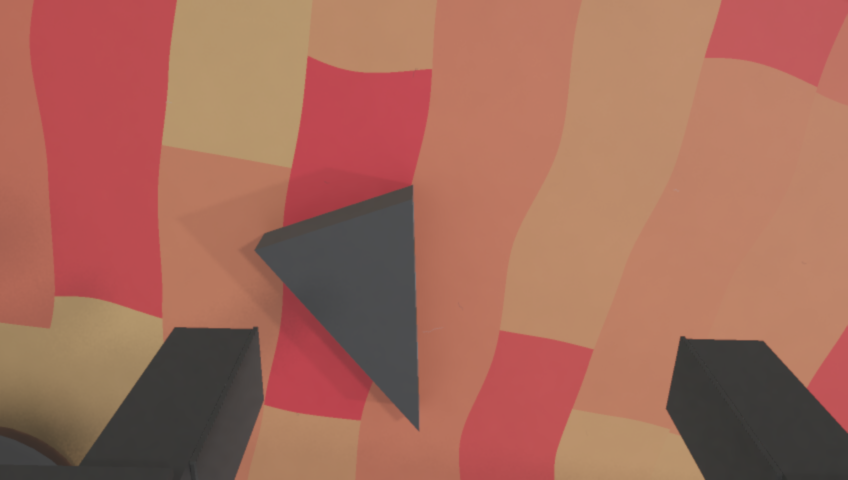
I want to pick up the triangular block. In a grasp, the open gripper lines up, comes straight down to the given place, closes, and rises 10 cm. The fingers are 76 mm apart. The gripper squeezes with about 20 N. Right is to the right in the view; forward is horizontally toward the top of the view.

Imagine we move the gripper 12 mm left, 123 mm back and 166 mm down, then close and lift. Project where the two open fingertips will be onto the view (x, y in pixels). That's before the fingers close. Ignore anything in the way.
(337, 389) and (493, 392)

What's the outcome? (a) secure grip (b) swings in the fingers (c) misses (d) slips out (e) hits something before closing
a
